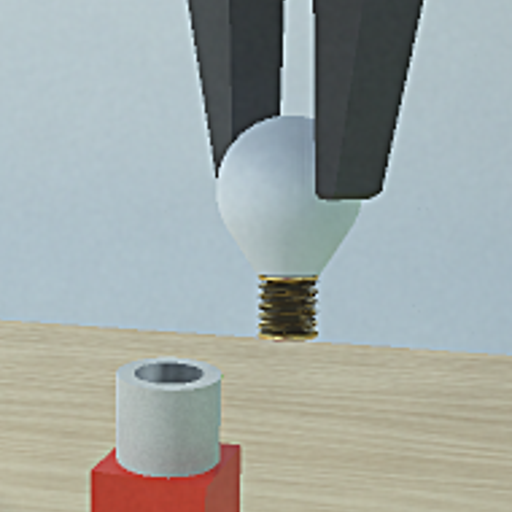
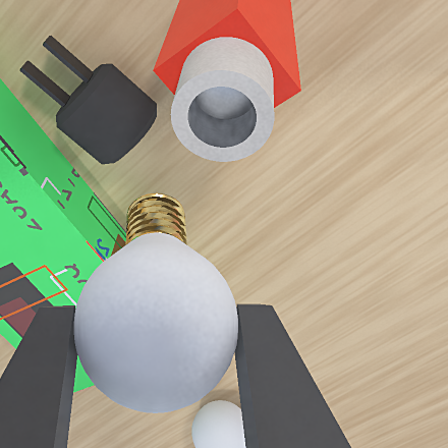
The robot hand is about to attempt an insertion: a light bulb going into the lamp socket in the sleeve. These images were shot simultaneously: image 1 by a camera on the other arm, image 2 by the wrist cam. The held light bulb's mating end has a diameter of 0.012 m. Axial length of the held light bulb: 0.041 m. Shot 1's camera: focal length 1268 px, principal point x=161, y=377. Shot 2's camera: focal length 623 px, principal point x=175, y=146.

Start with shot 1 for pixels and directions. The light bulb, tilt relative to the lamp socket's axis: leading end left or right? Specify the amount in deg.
1° right
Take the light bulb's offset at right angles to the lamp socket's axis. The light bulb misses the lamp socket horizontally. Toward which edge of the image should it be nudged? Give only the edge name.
left
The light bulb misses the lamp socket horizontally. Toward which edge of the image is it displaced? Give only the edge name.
right
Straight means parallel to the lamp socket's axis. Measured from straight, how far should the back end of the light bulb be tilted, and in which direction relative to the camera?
9°, toward the camera
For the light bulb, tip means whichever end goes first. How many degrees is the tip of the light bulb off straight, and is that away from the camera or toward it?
9°, toward the camera
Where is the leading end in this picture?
x=287, y=337
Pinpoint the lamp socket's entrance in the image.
x=169, y=373
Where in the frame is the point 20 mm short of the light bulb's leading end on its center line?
x=288, y=231
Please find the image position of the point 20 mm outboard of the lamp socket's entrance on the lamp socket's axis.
x=170, y=271
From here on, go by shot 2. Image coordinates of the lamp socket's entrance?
x=222, y=117
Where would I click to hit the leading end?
x=156, y=214
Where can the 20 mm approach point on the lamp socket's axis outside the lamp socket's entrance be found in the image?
x=215, y=173
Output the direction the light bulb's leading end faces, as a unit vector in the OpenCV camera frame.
[-0.03, -0.57, 0.82]
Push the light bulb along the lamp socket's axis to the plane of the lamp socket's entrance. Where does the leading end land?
x=161, y=192
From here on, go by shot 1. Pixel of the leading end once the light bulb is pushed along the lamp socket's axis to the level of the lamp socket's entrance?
x=285, y=376
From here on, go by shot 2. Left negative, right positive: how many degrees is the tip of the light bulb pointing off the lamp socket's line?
-9°
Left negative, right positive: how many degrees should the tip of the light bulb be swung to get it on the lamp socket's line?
9°
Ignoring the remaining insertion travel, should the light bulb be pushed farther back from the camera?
No.
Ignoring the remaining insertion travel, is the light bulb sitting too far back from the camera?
Yes.
